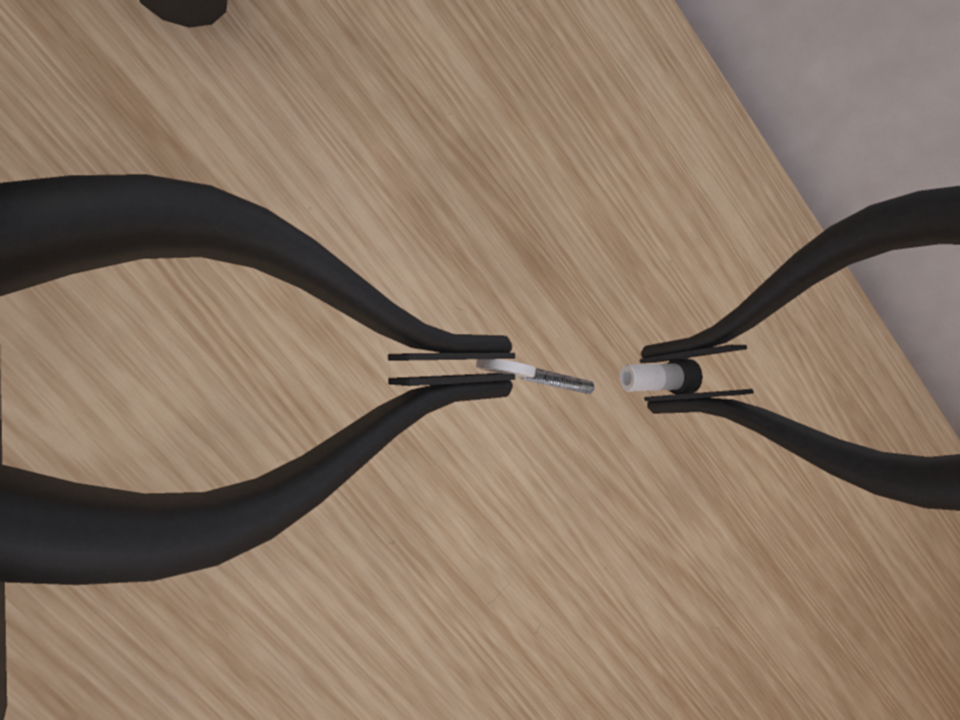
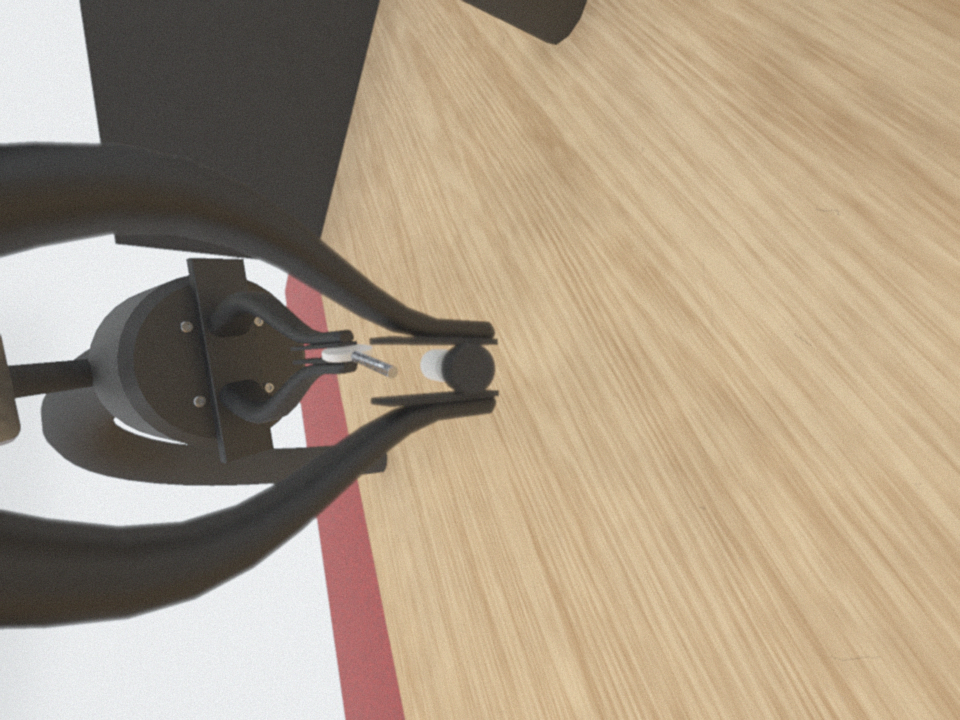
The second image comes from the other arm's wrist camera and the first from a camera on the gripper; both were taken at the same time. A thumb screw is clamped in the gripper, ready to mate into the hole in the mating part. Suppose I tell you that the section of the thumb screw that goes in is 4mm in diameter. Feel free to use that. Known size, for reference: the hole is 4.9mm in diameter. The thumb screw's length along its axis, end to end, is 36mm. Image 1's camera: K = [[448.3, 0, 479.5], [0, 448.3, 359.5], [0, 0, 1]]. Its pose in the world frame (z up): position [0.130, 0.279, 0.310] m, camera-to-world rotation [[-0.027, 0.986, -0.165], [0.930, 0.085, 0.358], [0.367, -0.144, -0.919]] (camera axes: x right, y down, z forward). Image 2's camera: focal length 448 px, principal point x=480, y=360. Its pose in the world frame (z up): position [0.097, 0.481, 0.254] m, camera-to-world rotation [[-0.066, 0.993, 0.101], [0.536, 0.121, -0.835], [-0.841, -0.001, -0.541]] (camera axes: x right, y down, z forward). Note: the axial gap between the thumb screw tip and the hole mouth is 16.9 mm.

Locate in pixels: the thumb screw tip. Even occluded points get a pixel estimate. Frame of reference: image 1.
x=590, y=387
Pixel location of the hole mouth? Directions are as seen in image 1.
x=626, y=377
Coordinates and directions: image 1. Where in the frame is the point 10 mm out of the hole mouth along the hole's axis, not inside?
x=598, y=378
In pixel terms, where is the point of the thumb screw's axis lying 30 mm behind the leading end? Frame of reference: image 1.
x=504, y=367
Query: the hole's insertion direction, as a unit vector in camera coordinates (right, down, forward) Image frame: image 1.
[0.96, -0.01, 0.29]
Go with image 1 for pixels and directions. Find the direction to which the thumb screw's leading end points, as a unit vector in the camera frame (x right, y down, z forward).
[0.85, 0.20, 0.49]
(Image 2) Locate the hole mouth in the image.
x=434, y=364
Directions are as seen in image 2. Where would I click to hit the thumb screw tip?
x=392, y=372
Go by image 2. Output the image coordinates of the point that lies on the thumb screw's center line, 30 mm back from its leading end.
x=347, y=352
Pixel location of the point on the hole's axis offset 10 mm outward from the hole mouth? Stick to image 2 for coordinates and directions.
x=421, y=363
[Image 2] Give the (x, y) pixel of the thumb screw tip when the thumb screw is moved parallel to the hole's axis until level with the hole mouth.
x=411, y=376
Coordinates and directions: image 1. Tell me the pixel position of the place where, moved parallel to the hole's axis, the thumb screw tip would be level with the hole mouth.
x=640, y=385
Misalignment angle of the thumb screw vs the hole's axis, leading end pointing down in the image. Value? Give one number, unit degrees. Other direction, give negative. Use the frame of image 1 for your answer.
11
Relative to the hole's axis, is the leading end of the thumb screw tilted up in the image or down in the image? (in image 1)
down
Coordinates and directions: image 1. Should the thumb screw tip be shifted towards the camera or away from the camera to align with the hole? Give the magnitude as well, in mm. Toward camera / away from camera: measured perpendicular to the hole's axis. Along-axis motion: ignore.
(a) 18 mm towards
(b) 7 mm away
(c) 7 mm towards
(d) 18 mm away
b
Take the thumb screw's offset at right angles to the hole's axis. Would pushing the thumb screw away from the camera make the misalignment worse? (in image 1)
No
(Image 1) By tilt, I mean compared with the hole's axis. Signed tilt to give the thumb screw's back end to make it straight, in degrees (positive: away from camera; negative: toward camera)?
+14°
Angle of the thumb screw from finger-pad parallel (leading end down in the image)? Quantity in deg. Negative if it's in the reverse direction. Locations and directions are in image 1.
12
